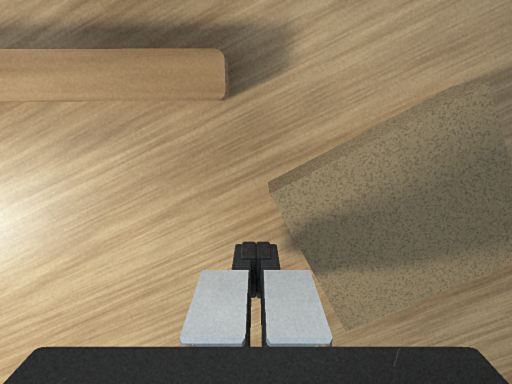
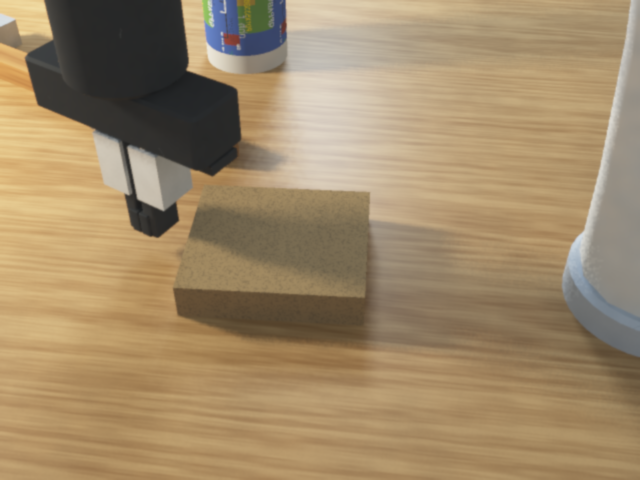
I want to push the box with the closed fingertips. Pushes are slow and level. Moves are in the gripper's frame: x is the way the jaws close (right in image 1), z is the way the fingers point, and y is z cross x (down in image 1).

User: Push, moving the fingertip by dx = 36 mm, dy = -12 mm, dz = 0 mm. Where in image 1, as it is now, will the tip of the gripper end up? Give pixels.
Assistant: (329, 238)

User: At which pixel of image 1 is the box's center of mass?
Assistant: (396, 215)

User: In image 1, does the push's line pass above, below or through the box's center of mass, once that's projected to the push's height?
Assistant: Through it

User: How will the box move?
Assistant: It slides along with almost no turn.

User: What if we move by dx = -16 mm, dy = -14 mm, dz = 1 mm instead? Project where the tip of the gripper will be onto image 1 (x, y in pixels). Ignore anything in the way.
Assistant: (224, 234)
